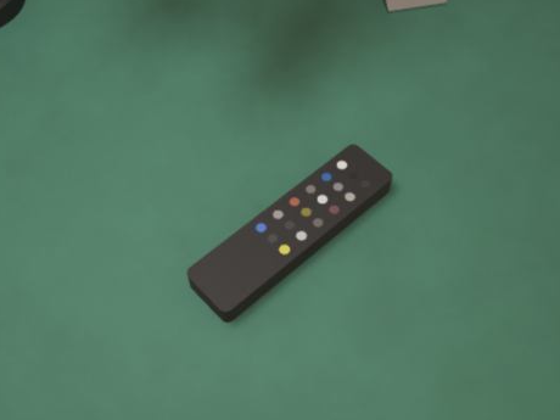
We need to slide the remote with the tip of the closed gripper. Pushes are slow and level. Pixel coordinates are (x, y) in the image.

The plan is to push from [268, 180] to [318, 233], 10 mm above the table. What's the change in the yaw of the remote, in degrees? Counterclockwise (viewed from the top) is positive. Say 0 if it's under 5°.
-29
